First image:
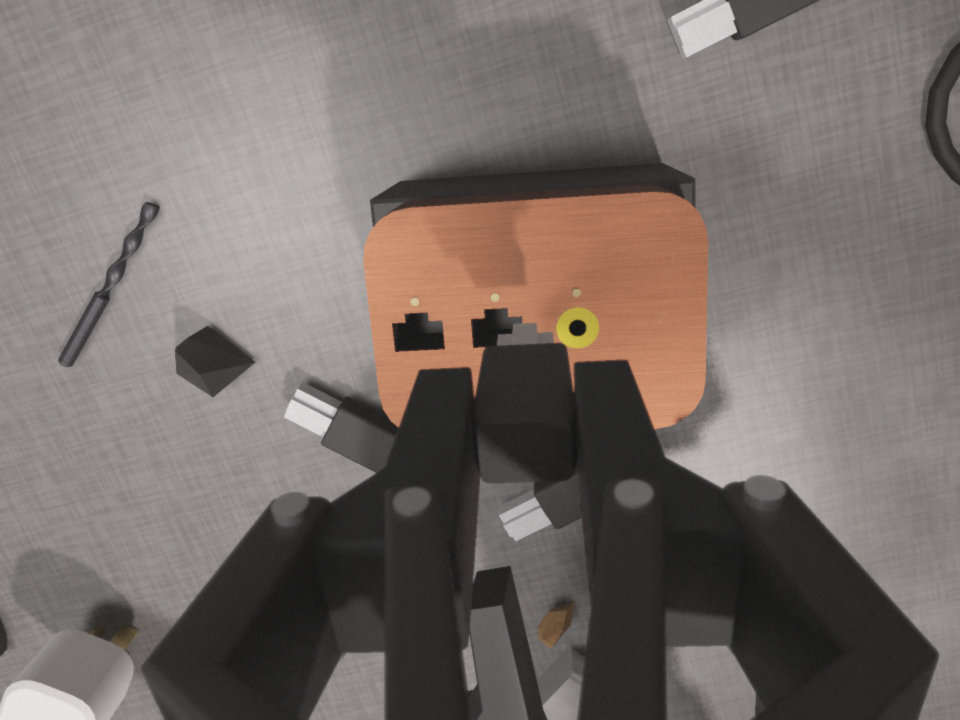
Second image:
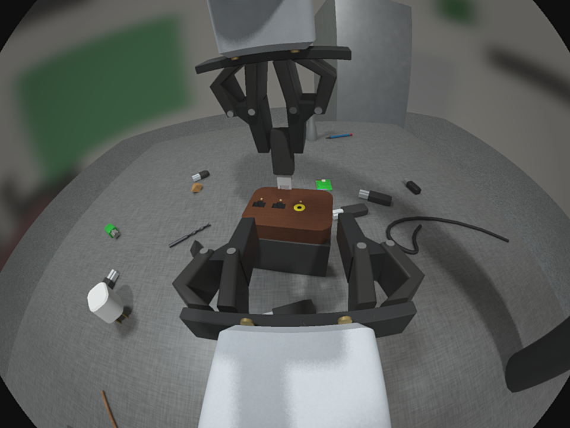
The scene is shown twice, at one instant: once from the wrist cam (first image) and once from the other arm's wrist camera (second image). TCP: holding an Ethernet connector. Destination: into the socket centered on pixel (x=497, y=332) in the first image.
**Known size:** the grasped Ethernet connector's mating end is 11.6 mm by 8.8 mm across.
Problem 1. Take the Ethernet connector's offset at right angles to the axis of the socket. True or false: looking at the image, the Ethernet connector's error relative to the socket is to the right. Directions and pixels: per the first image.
True

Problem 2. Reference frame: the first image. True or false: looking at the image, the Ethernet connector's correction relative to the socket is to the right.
False

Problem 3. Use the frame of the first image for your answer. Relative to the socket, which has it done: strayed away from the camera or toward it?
toward

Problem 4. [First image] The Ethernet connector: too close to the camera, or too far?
Too close

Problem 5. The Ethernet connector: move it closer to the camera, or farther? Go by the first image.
Farther
